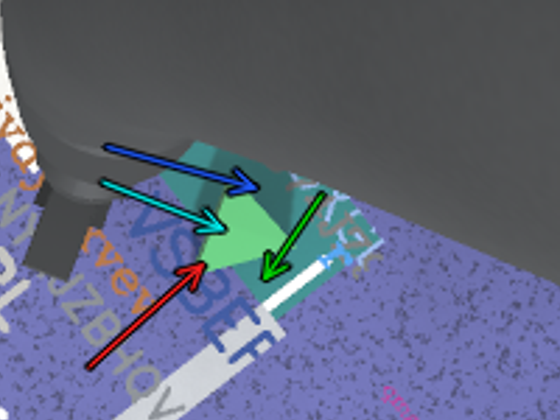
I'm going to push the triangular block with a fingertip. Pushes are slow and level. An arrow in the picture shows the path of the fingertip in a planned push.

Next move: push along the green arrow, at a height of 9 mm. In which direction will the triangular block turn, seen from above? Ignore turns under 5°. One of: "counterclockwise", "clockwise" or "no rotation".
clockwise
